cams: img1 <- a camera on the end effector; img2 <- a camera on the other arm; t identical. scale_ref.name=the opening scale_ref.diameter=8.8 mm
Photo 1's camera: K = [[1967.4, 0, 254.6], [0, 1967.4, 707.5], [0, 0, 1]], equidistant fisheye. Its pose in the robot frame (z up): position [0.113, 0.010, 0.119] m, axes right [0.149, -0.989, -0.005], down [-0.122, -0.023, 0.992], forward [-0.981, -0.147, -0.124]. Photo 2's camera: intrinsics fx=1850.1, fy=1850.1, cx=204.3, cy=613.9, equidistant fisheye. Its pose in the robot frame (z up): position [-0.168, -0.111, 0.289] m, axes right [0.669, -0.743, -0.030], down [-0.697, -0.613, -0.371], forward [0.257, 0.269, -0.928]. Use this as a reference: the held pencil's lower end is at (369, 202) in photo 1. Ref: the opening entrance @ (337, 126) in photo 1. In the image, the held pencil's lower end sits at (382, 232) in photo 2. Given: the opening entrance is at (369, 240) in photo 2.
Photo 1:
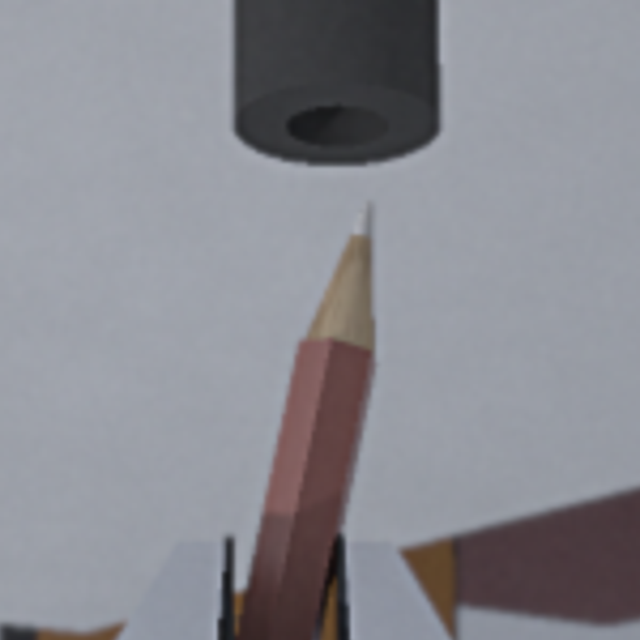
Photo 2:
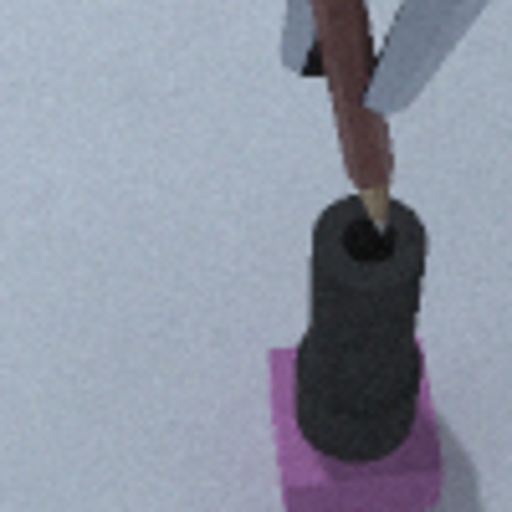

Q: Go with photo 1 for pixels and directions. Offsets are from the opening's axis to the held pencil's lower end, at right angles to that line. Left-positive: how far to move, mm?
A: 2.6 mm
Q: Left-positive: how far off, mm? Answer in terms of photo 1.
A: -2.6 mm
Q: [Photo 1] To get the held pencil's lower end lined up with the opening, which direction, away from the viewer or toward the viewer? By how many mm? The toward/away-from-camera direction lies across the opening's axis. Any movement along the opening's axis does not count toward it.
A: Toward, 1.7 mm
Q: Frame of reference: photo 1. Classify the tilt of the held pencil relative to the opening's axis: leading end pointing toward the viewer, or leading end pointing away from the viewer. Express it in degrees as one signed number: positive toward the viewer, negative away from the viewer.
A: -0.9
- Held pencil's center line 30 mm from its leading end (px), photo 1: (299, 538)
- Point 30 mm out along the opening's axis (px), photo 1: (339, 465)
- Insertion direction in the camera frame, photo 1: [0.00, -0.99, 0.12]
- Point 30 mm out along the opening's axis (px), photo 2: (379, 123)
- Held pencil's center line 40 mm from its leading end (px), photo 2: (346, 43)
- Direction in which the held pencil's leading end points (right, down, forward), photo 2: [0.19, 0.47, 0.86]
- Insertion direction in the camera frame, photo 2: [0.03, 0.37, 0.93]
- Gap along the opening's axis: 6.4 mm
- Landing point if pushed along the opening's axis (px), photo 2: (379, 255)
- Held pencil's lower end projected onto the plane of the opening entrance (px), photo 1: (368, 134)
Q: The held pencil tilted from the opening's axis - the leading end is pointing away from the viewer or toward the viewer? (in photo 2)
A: Toward
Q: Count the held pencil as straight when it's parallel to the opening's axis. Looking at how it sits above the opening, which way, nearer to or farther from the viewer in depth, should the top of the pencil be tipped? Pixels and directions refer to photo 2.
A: Toward the viewer
